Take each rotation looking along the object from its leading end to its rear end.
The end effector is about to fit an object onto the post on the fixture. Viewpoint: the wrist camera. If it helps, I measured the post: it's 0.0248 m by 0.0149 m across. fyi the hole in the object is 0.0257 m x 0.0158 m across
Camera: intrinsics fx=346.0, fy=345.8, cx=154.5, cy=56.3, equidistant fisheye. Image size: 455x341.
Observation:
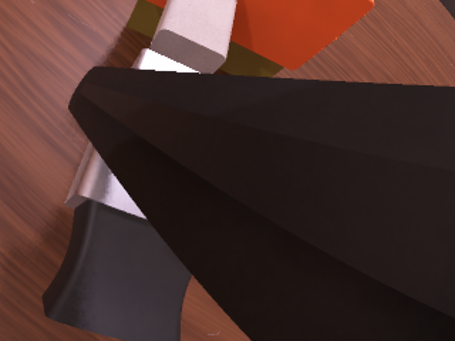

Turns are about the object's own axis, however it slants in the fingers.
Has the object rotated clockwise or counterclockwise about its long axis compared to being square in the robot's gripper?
Clockwise
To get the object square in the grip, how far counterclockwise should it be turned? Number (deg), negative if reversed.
17
